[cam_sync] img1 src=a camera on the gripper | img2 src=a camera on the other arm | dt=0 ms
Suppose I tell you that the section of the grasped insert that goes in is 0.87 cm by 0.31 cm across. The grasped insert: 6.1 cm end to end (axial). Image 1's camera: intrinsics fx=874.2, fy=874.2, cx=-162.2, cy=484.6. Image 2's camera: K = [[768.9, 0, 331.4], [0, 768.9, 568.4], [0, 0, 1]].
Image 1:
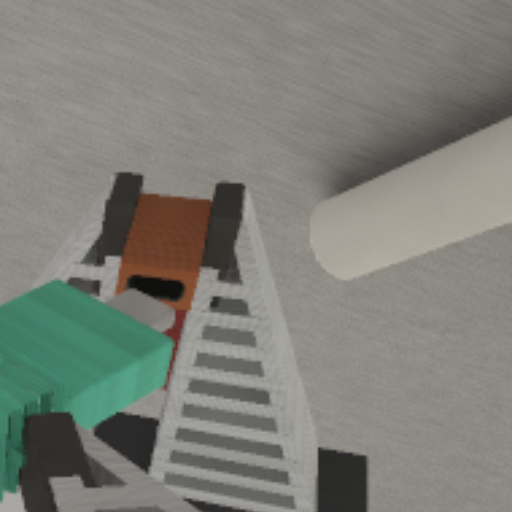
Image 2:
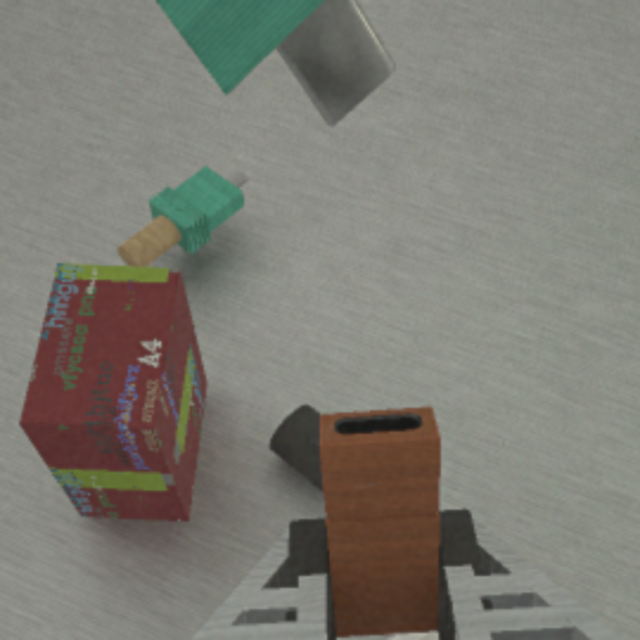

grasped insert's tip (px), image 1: (151, 307)
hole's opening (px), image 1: (155, 288)
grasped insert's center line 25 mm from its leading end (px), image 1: (22, 375)
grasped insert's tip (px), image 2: (363, 97)
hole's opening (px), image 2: (377, 423)
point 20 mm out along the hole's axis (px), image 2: (370, 237)
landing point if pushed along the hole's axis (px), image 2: (374, 371)
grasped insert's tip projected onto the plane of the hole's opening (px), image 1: (173, 212)
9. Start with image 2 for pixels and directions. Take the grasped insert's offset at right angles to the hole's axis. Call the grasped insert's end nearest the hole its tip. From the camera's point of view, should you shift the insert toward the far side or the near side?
The near side
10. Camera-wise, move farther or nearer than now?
Nearer
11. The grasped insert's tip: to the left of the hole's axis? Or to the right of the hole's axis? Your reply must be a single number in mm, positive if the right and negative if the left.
0
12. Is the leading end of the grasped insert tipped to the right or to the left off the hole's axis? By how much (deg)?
right, 33.7°
